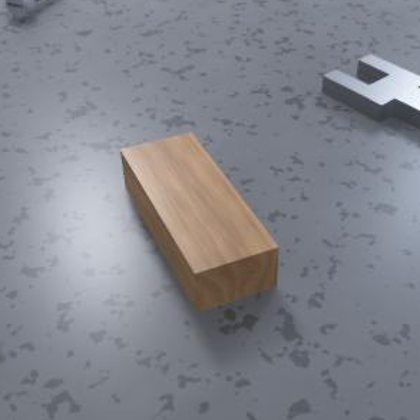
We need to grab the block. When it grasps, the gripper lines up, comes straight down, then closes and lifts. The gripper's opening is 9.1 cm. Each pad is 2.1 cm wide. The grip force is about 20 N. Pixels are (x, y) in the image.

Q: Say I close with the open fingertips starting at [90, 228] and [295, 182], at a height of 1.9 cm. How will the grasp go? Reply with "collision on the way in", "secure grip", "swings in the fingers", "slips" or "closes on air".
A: secure grip
